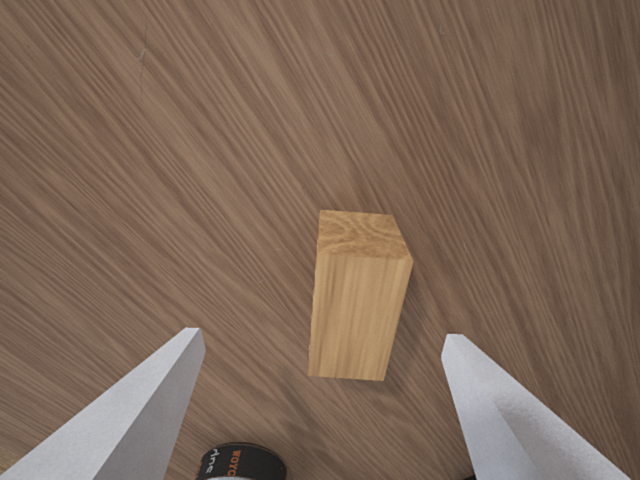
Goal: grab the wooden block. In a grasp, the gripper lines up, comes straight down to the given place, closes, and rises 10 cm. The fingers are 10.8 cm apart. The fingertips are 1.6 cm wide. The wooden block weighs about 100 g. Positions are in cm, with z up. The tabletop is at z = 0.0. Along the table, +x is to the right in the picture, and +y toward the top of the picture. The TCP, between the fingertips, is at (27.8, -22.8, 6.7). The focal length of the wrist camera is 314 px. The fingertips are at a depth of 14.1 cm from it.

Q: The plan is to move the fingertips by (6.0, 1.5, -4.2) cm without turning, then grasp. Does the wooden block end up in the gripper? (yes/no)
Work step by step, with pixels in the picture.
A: Open fingertips: (335, 262) and (536, 266)
Their height above the table: 2.5 cm
Way in: a finger hits the wooden block at (336, 302).
Answer: no

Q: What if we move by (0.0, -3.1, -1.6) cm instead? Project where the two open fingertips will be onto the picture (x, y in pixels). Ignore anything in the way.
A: (223, 359) and (424, 364)

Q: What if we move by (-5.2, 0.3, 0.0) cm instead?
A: (86, 332) and (326, 338)

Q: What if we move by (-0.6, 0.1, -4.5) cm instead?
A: (219, 279) and (408, 283)

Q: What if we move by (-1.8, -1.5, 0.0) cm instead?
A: (170, 361) and (399, 367)

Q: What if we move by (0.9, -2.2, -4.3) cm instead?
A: (249, 312) and (428, 317)

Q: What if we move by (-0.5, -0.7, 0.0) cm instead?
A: (195, 350) and (430, 356)
